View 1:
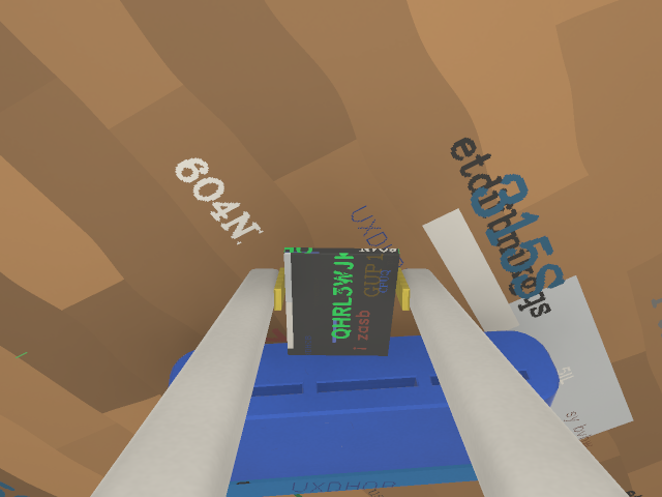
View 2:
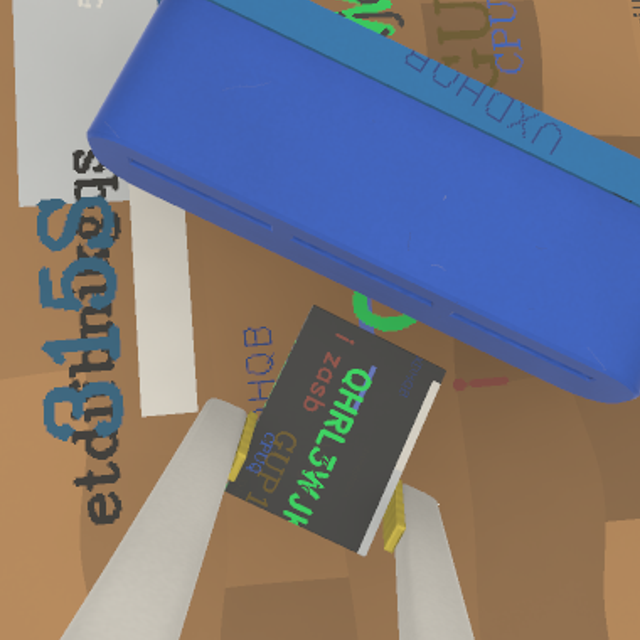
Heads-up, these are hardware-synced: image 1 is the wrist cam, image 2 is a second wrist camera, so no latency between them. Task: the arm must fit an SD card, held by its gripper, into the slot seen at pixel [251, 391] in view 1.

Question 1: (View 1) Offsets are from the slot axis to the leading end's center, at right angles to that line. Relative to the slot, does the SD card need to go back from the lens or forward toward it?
Forward toward the lens, 4.2 mm.
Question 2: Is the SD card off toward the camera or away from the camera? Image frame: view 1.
away from the camera
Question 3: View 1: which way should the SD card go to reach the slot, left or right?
left
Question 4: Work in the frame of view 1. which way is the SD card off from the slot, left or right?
right
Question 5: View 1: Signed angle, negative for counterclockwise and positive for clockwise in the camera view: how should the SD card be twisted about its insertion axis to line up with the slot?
-5.0°
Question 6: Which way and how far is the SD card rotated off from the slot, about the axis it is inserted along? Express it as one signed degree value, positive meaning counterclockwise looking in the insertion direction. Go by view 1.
-5.0°
